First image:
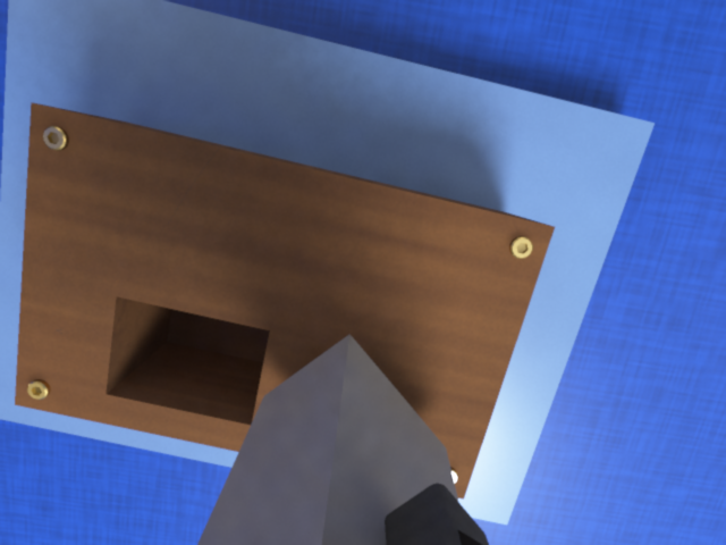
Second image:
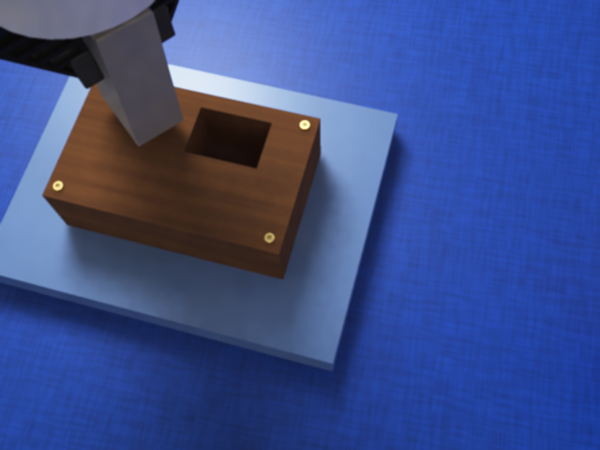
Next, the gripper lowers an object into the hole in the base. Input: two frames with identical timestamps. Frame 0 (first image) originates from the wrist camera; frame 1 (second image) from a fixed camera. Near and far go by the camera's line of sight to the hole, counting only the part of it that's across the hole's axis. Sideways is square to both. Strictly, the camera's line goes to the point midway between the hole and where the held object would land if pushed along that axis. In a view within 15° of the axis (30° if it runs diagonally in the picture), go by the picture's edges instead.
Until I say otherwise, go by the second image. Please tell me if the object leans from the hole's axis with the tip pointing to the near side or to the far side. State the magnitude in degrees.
Near side, 2°
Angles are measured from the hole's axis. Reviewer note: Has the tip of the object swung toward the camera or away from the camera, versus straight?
The tip has swung 2° toward the camera.
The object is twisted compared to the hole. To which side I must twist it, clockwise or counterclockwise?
Counterclockwise
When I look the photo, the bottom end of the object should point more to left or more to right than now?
right
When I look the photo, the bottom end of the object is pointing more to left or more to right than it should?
left
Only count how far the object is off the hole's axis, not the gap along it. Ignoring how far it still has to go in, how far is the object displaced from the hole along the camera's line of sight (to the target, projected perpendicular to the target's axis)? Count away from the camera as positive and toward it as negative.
+22.6 mm
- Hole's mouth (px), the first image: (186, 363)
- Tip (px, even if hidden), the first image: (356, 420)
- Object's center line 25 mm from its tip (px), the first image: (349, 516)
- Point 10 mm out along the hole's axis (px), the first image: (165, 384)
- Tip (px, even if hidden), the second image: (142, 108)
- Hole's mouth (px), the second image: (228, 137)
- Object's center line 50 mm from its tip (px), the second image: (114, 31)
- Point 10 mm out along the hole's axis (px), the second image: (225, 125)
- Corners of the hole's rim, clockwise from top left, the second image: (200, 107), (272, 122), (256, 168), (183, 151)
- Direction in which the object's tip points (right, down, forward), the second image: [0.01, 0.43, 0.90]
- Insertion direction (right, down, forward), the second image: [0.03, 0.39, 0.92]
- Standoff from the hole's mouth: 6.8 mm
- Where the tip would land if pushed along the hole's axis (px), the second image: (146, 117)
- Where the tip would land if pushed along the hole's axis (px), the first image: (356, 403)
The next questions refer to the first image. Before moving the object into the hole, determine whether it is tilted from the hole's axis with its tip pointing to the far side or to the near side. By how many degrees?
Near side, 3°
